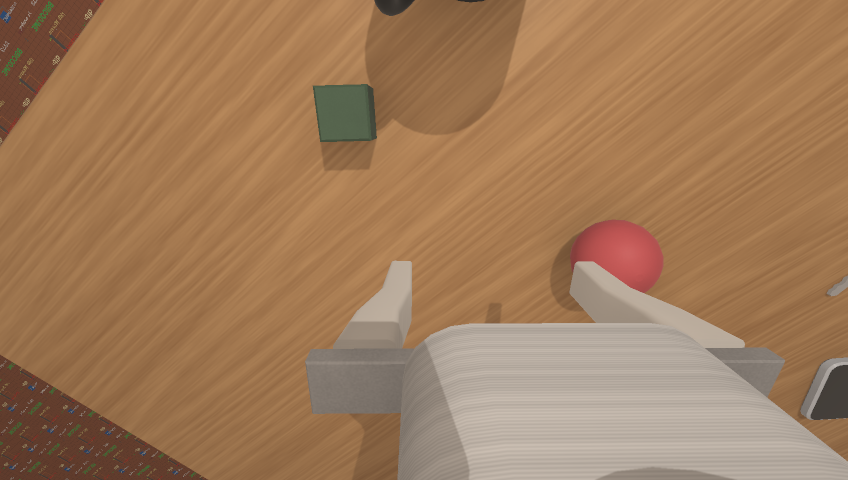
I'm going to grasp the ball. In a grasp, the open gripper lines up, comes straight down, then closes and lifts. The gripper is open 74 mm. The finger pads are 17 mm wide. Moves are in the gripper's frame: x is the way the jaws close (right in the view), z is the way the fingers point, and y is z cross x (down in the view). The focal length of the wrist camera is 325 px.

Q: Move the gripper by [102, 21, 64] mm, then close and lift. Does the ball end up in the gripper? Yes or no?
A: Yes
